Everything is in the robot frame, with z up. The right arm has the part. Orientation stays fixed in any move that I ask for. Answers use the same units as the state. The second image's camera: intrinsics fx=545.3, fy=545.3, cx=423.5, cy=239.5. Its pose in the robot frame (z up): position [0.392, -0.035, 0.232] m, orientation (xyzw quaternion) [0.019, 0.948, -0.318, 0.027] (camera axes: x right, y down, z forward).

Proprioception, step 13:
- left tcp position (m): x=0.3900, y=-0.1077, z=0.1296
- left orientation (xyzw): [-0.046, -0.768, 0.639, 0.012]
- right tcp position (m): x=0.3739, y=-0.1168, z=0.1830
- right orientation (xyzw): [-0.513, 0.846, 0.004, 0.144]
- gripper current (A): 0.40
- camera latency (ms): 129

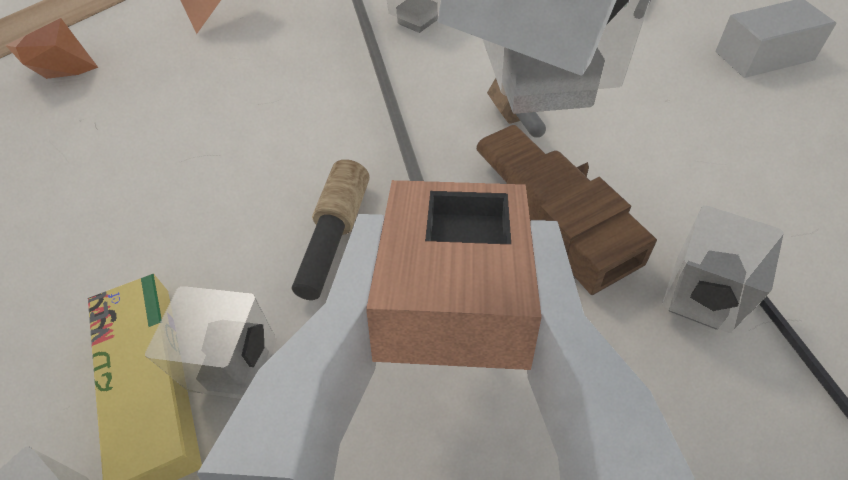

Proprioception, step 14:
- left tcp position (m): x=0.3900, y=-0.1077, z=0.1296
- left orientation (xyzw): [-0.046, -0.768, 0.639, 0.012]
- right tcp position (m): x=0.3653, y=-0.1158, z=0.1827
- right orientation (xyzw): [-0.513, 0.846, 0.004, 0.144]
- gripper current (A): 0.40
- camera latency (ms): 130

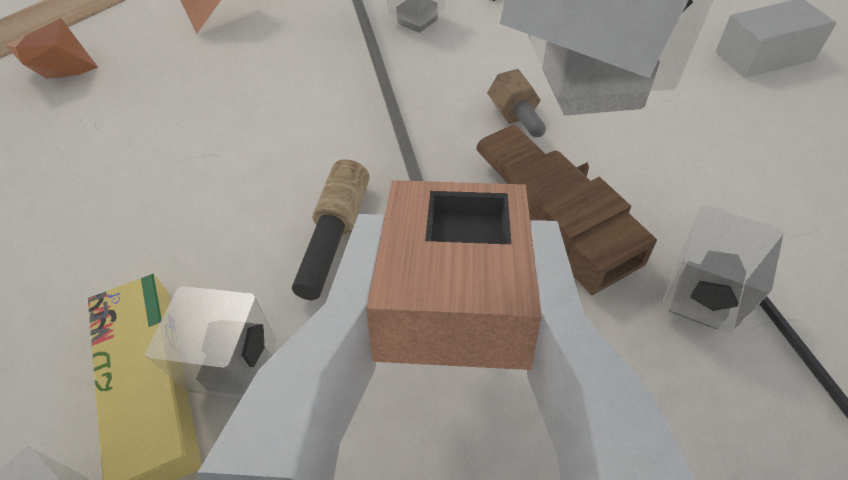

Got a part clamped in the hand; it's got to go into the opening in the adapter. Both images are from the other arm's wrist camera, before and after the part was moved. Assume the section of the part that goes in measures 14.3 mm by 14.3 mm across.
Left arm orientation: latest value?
[-0.046, -0.768, 0.639, 0.012]
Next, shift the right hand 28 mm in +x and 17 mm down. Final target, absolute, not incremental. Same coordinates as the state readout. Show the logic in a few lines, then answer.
Now at x=0.3653, y=-0.1158, z=0.1827
Move by x=0.0280, y=0.0000, z=-0.0170
x: 0.3653 + 0.0280 = 0.3933
y: -0.1158 + 0.0000 = -0.1158
z: 0.1827 - 0.0170 = 0.1657
=> x=0.3933, y=-0.1158, z=0.1657
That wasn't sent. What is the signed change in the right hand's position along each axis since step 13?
x=-0.0086, y=0.0010, z=-0.0003
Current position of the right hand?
x=0.3653, y=-0.1158, z=0.1827
